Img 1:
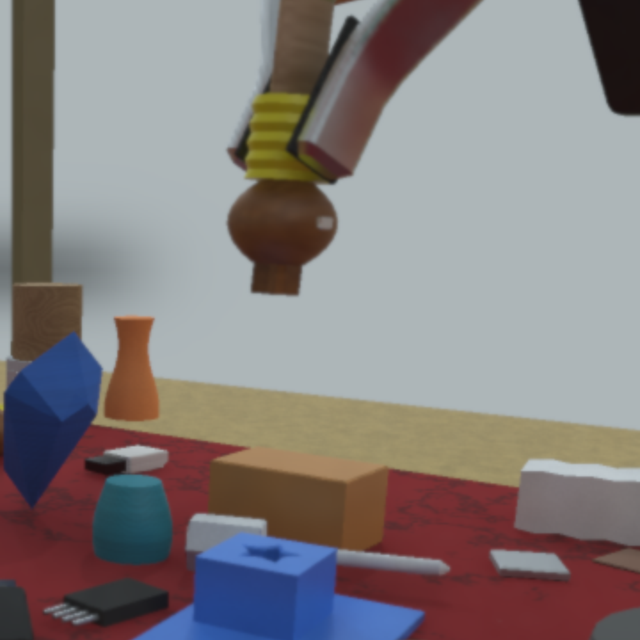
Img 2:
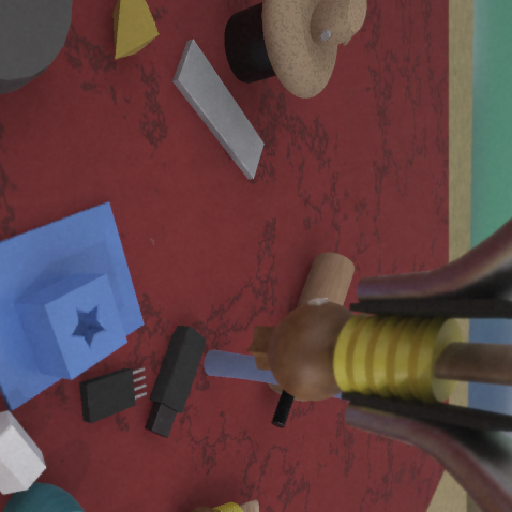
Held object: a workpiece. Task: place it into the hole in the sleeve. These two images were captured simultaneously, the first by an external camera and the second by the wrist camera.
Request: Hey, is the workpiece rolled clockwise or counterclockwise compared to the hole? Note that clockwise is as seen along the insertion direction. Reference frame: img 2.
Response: Clockwise
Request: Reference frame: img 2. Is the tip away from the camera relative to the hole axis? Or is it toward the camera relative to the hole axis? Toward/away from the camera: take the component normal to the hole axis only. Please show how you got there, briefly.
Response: Img 2: tip at [258, 345], hole at [89, 325]
Img 1: tip at [274, 294], hole at [267, 552]
Let g be the gap along the axis, d the offset away from img 2's camera, and s the offset downward in img 2
s ≈ 1.2 mm
In img 2 it looks 41.2 mm out along the axis: 0.65 g + 0.76 d = 41.2
In img 1 it looks 59.3 mm out along the axis: 0.96 g - 0.18 d + 0.22 s = 59.3
Solving: g = 61.8 mm, d = 1.4 mm
Final answer: Away
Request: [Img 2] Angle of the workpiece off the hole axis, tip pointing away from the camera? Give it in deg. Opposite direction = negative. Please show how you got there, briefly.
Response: If it were straight, the workpiece would be seen about 60° from end-on
It's seen about 57° from end-on
Its rear end leans 60 - 57 = 3° toward the camera, so its tip points away from the camera
Final answer: 3
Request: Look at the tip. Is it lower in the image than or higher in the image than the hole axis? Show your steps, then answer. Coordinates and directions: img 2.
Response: Tip at [258, 345], hole at [89, 325]
Gap along the axis ≈ 61.9 mm
Pushed straight in, it lands at [93, 329]
Its miss has a component of 3.6 px down in the image
Scale that way ≈ 3.1 px/mm
Offset = 3.6 / 3.1 = 1.2 mm
Final answer: Lower
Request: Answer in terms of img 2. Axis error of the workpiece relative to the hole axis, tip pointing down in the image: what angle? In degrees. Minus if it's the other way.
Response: 1
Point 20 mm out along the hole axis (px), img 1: [272, 472]
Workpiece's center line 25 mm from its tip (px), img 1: [287, 181]
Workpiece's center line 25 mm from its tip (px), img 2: [358, 353]
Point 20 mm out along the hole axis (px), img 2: [133, 329]
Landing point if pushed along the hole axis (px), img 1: [259, 552]
